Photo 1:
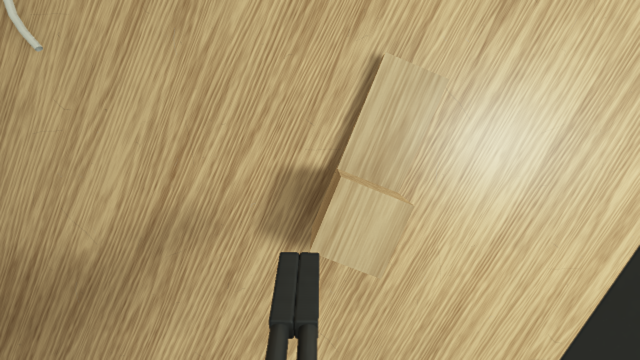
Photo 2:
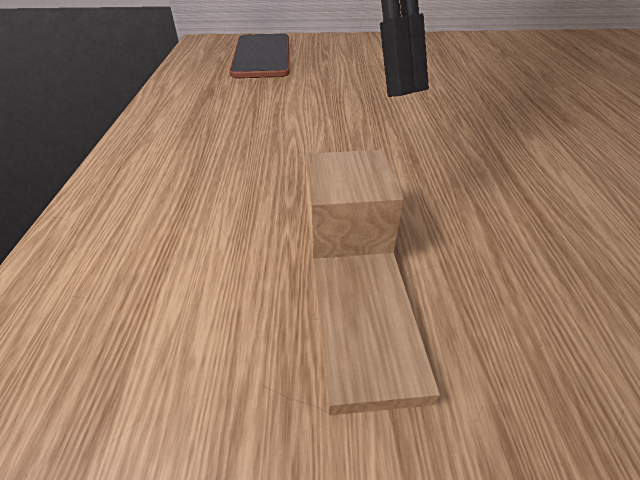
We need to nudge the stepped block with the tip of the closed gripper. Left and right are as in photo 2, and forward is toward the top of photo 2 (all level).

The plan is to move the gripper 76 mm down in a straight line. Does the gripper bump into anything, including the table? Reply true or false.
true
